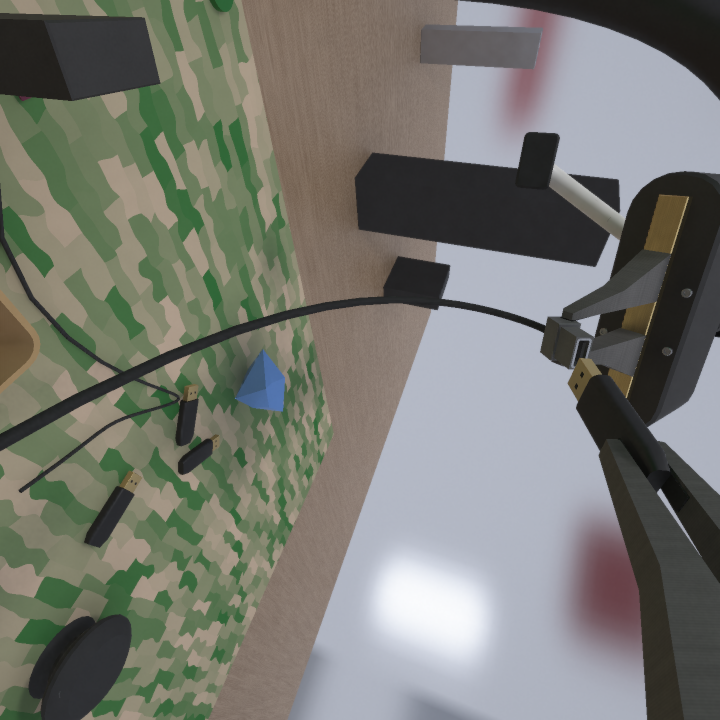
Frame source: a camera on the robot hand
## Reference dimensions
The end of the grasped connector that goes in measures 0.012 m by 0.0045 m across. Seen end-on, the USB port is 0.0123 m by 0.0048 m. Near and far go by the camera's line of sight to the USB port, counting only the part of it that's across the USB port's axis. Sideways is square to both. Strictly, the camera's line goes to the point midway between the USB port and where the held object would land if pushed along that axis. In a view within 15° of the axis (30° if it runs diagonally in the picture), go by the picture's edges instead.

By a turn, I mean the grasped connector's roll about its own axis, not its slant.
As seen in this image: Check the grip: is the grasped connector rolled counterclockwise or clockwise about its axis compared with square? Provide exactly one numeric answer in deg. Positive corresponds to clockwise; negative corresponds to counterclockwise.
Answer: 3
